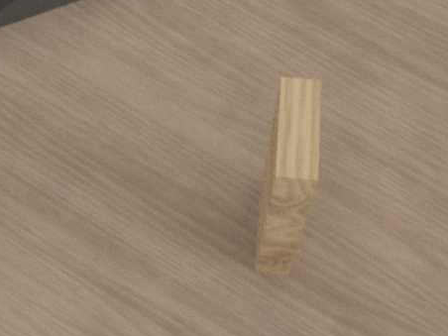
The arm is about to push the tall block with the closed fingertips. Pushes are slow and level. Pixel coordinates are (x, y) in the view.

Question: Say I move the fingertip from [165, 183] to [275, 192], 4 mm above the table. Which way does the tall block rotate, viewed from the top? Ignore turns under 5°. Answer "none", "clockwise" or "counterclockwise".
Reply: clockwise
